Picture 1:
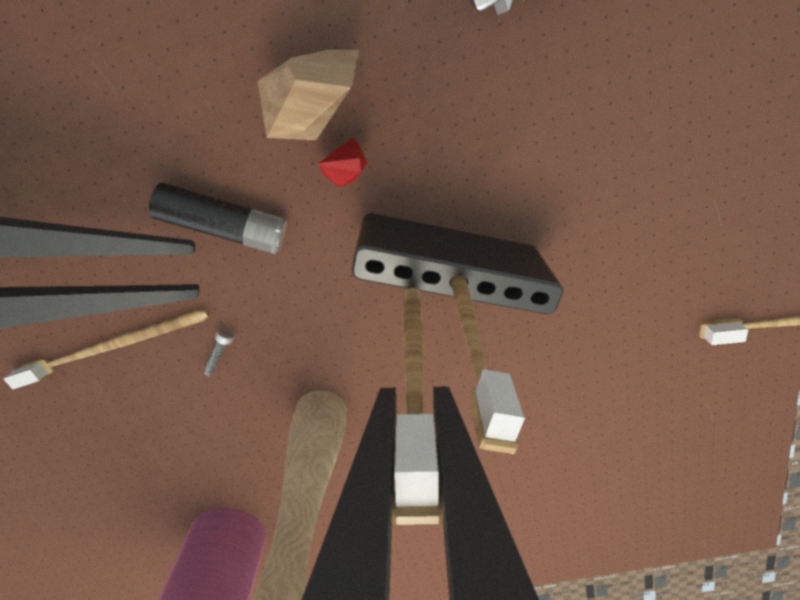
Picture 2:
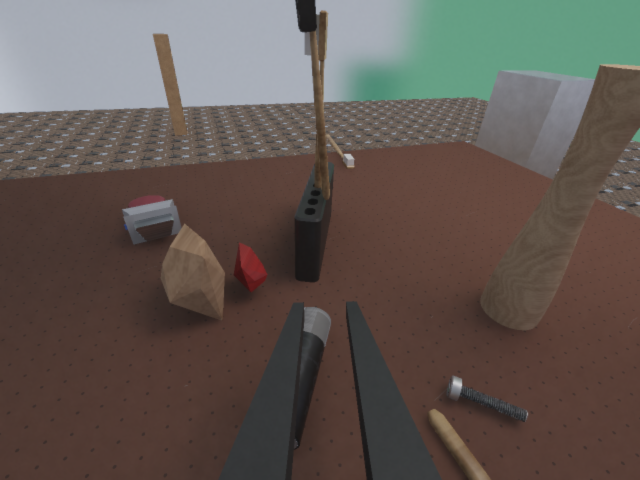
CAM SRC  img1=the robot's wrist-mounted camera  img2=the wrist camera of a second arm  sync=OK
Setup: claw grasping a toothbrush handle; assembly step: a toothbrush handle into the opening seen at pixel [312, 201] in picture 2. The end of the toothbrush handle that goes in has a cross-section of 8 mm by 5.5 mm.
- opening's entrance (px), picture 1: [403, 272]
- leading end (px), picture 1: [412, 291]
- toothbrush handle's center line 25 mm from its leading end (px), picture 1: [412, 309]
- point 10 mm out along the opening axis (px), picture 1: [403, 280]
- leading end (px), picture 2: [326, 198]
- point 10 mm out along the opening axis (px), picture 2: [313, 189]
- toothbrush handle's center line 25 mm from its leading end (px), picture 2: [323, 166]
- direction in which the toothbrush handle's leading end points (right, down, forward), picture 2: [0.09, 0.81, 0.58]
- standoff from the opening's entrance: 0 mm
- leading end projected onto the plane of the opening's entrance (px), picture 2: [326, 198]
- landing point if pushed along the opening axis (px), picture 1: [412, 290]

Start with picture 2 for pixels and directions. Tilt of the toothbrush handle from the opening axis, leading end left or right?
right

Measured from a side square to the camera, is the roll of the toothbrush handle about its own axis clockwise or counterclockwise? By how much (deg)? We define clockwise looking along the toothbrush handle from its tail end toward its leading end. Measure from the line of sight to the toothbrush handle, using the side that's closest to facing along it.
Can't tell exactly from this view: somewhere between 32° clockwise and 11° counterclockwise. A closer look or another angle would help.

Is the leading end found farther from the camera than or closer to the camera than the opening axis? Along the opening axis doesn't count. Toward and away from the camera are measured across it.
farther

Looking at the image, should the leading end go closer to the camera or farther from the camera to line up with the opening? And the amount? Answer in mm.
6 mm closer

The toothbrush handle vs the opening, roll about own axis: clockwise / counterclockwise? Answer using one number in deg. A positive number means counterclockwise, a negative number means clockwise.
+13

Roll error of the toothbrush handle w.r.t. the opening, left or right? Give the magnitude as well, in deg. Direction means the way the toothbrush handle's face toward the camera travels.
13° right

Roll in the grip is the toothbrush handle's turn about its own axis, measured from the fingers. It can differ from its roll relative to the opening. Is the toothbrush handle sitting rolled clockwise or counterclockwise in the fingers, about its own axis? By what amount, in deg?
0°

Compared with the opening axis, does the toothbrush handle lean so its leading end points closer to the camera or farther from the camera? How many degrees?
1° farther

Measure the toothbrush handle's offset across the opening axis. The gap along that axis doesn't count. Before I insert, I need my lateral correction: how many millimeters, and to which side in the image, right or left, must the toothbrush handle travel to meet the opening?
10 mm, left

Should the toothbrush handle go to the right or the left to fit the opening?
It should go to the left.

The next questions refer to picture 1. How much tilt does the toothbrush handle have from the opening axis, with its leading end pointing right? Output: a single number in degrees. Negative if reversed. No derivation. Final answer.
0

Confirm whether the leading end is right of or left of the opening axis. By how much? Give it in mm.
4 mm right

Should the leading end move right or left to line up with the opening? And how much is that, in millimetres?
4 mm left
